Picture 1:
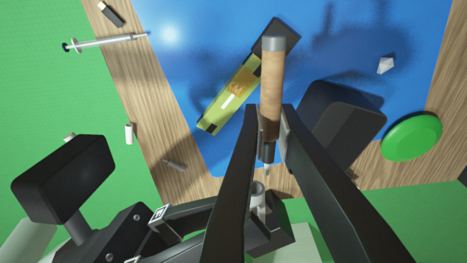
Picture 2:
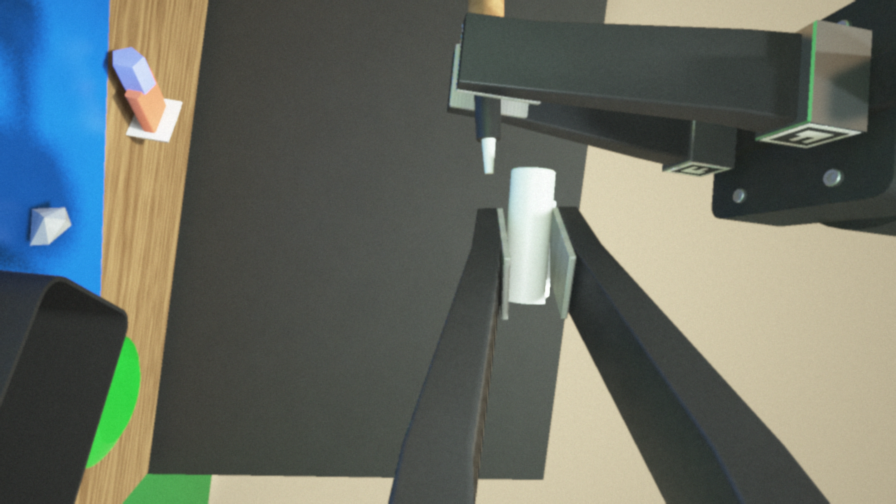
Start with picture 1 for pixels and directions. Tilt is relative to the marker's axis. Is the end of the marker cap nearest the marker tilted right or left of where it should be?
left

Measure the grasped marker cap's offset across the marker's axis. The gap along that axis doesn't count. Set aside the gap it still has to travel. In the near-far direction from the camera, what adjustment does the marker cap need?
Move it farther from the camera.

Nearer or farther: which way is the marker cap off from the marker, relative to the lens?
Nearer

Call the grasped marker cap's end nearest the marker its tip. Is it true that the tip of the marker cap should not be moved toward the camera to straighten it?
Yes

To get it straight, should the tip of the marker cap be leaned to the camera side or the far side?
Lean it 5° to the far side.

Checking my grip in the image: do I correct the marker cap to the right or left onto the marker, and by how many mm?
Right, 7 mm
